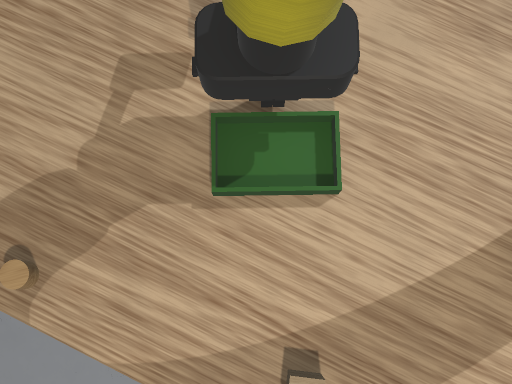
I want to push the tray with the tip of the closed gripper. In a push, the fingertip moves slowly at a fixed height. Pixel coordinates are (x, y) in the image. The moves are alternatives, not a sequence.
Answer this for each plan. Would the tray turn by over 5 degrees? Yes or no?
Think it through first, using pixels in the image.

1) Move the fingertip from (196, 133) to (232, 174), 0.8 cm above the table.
Center of mass: (275, 155)
Looking along the push, its line passes 4.2 cm right of the center of mass.
Pushing on the right turns it counterclockwise.
Answer: Yes

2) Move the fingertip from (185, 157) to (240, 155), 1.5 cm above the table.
Center of mass: (275, 155)
Looking along the push, its line passes 0.1 cm right of the center of mass.
That leaves almost no lever to turn it.
Answer: No
